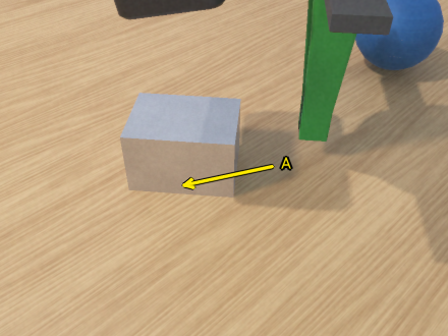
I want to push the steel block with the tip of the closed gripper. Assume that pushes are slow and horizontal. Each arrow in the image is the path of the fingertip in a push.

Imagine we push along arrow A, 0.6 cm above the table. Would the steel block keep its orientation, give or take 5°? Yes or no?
No
